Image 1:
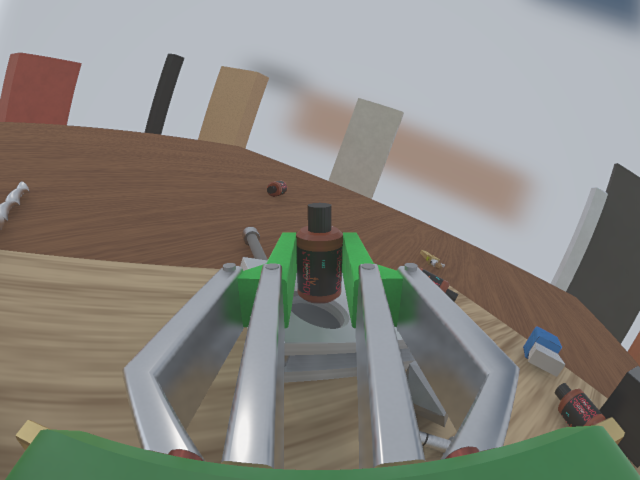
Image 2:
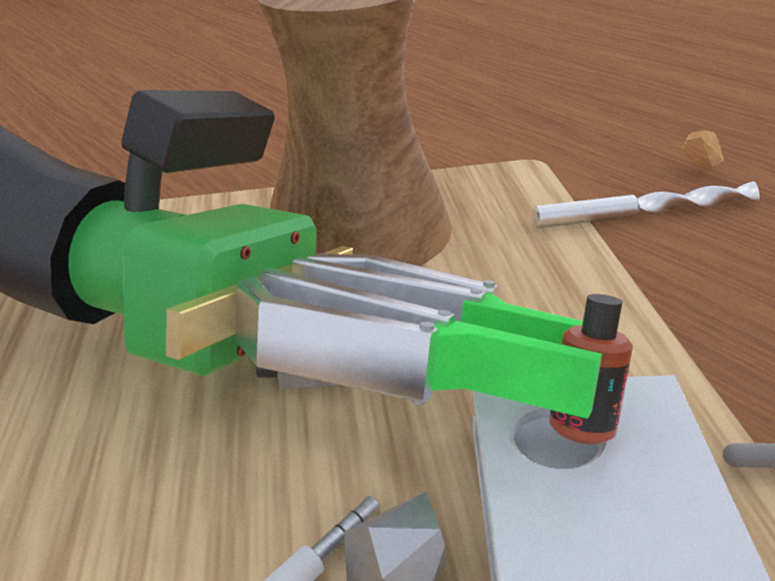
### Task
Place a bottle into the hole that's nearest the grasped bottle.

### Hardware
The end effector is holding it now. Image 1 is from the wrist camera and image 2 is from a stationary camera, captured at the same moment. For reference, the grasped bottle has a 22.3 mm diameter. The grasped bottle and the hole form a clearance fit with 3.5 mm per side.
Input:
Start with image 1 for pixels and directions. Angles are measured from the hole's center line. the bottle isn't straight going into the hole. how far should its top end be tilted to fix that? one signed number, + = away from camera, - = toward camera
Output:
+4°
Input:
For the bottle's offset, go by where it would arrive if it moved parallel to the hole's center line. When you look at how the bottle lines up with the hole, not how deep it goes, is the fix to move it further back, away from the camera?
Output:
No
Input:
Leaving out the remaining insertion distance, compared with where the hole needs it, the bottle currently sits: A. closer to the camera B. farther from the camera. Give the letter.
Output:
B
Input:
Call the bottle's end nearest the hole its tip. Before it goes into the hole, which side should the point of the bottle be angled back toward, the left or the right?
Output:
It should be angled back toward the left.
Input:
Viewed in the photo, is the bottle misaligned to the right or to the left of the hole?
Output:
Left
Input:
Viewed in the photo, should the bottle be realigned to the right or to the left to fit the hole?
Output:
Right
